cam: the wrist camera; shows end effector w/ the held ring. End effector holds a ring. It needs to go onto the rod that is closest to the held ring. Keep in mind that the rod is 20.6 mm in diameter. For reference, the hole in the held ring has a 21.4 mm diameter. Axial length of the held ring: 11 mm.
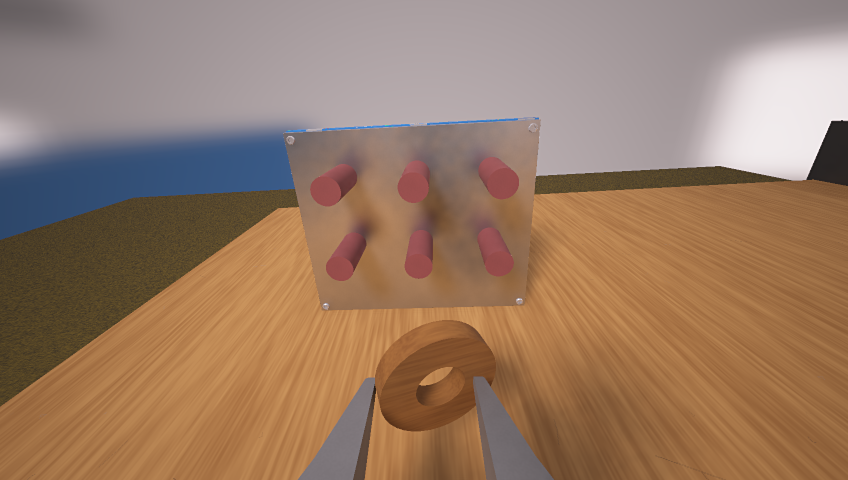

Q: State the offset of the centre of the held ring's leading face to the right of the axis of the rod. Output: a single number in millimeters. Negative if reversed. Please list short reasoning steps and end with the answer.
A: Leading end at [432, 366], rod at [418, 266]
Gap along the axis ≈ 98.3 mm
Pushed straight on, it lands at [433, 261]
Its miss has a component of 14.8 px to the right
Scale that way ≈ 1.37 px/mm
Offset = 14.8 / 1.37 = 10.8 mm
So: 10.8
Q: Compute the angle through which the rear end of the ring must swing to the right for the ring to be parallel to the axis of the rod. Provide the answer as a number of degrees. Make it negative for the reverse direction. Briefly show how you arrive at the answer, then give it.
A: Leading end at [432, 366]
10 mm back along its center line: [440, 385]
If it were straight, that would be at [431, 386]
The difference has a component of 8.7 px to the right
At about 2.46 px/mm, that's 8.7 / 2.46 = 3.5 mm
Its rear end leans asin(3.5 / 10) = 20° that way, so its leading end points to the left
So: -20
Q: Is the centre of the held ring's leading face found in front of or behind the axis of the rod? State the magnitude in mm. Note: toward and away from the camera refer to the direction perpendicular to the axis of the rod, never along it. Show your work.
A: Leading end at [432, 366], rod at [418, 266]
Gap along the axis ≈ 98.3 mm
Pushed straight on, it lands at [433, 261]
Its miss has a component of 5.5 px toward the viewer
Scale that way ≈ 1.21 px/mm
Offset = 5.5 / 1.21 = 4.5 mm
So: 4.5 mm in front
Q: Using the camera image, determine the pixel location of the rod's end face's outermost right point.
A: [432, 267]
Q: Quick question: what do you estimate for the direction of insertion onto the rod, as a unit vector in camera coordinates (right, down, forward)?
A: [0.03, -0.39, 0.92]
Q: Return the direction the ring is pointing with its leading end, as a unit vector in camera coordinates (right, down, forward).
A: [-0.32, -0.40, 0.86]
